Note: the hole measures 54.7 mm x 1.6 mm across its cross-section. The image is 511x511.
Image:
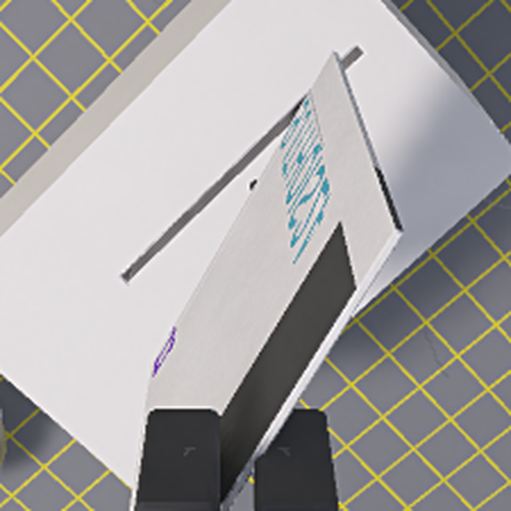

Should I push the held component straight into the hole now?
Not yet. Twist the held component 16° clockwise, as seen from its rear end. Then slide it straight in.

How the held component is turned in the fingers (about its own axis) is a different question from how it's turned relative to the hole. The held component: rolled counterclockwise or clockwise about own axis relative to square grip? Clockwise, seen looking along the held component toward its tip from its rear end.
Clockwise
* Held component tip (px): (240, 216)
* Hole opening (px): (238, 168)
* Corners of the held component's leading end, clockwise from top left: (327, 58), (333, 62), (160, 360), (155, 357)
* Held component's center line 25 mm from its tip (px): (240, 270)
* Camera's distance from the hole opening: 23.5 cm
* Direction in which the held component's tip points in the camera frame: [0.00, -0.43, 0.90]
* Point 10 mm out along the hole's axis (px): (238, 184)

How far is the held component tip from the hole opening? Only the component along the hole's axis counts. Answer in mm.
Can't tell exactly from nearly end-on: probably 13 to 38 mm. A look from the side would settle it.
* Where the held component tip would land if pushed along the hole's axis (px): (239, 167)
